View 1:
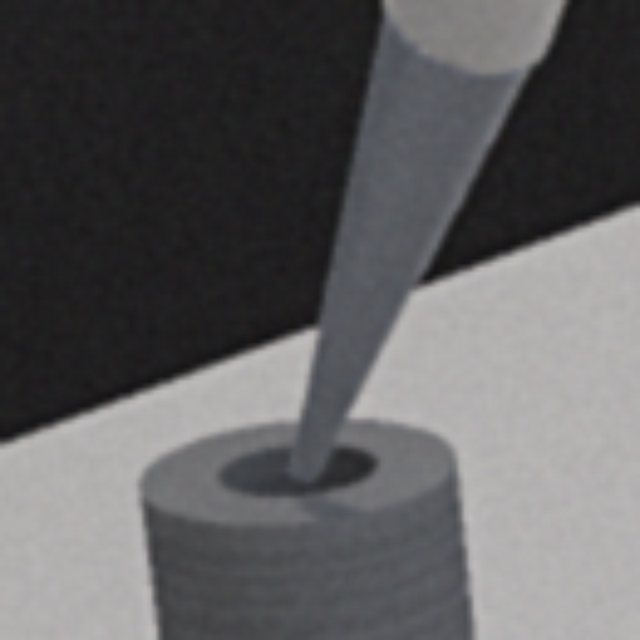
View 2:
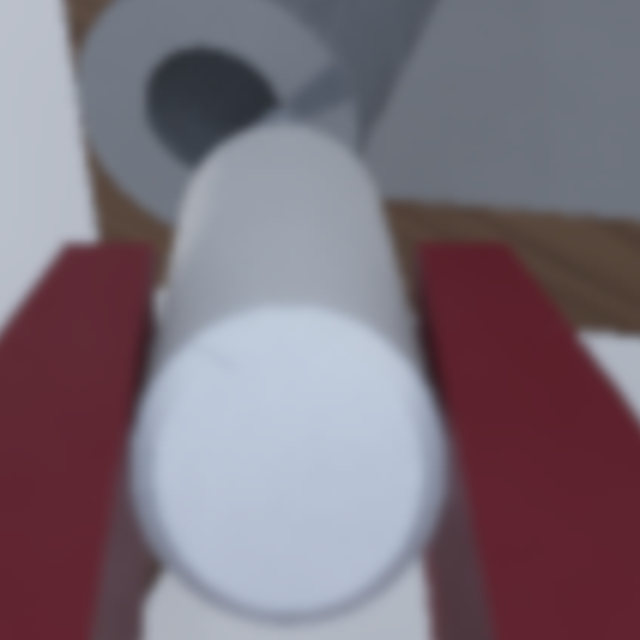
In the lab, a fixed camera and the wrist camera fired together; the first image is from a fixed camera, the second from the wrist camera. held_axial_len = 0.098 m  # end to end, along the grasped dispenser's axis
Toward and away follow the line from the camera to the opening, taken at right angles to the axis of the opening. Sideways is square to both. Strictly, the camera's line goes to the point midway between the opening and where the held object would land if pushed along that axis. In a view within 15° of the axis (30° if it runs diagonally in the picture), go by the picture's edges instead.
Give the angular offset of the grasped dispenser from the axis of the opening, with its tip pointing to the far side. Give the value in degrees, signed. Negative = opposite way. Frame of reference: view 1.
22
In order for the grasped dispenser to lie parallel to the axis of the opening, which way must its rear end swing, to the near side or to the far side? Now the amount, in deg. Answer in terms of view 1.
far side, 22 deg
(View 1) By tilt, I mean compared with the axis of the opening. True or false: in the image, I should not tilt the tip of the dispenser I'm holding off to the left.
True
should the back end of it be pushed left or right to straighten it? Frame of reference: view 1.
left
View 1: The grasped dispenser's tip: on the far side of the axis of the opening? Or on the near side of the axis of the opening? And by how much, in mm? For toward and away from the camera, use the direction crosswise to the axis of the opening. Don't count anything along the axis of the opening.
near side, 6.9 mm
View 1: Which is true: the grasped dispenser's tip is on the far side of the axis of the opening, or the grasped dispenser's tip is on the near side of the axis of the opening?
near side
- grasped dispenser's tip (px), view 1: (303, 471)
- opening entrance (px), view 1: (298, 470)
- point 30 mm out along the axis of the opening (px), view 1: (257, 111)
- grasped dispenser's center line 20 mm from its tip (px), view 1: (371, 281)
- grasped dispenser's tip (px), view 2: (279, 122)
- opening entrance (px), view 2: (213, 113)
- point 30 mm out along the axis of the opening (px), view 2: (81, 317)
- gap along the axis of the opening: 2.2 mm
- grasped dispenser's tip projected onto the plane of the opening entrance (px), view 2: (287, 109)
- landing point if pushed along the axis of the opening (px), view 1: (306, 497)
